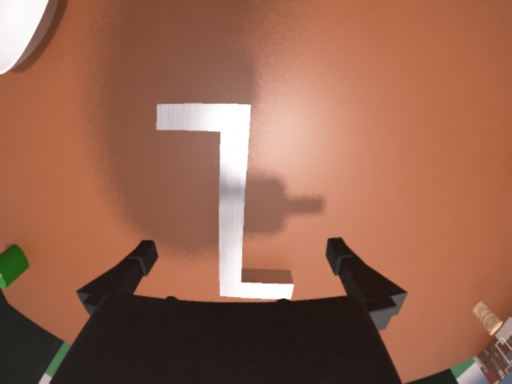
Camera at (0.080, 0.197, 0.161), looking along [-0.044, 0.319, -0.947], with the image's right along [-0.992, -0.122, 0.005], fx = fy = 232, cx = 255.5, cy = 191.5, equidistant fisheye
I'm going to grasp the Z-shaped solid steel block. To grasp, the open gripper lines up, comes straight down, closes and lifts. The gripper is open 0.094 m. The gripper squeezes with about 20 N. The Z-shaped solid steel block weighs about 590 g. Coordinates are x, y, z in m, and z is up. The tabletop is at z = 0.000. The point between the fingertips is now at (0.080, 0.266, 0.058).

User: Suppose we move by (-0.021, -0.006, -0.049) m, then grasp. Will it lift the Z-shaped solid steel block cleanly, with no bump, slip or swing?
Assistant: Yes.

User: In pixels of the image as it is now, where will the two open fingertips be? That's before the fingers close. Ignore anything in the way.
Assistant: (208, 210) and (336, 206)

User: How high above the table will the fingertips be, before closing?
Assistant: 0.009 m
